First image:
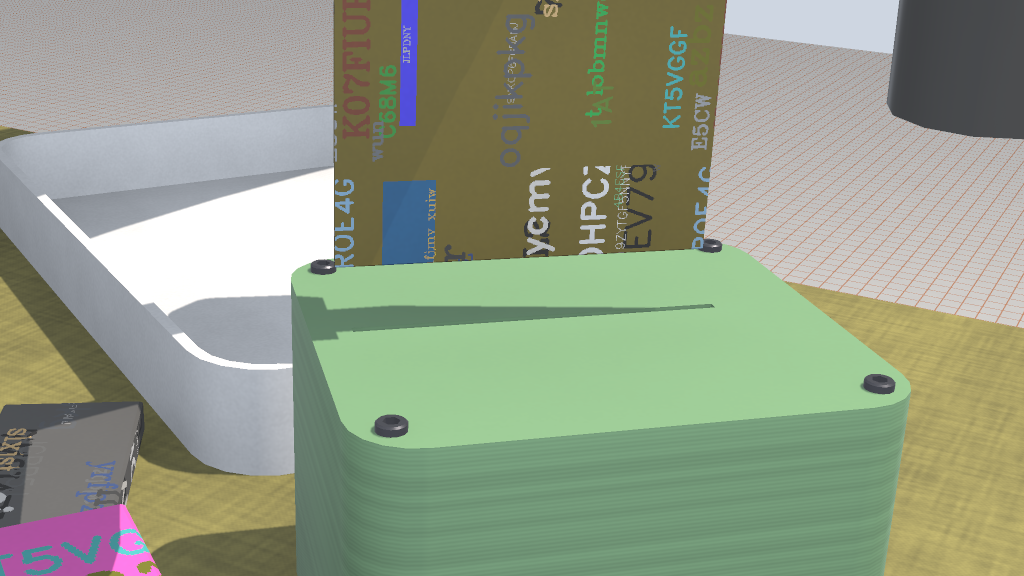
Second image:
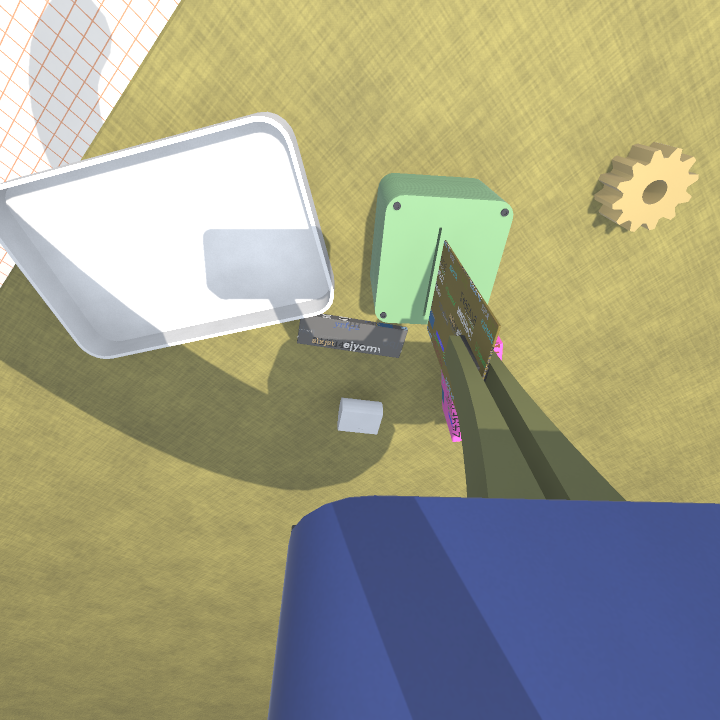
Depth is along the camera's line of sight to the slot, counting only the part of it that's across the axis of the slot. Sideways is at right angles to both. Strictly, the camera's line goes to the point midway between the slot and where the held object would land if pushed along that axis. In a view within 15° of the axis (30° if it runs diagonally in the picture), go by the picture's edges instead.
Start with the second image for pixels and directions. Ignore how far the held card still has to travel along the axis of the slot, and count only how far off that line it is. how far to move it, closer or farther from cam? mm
closer, 3 mm
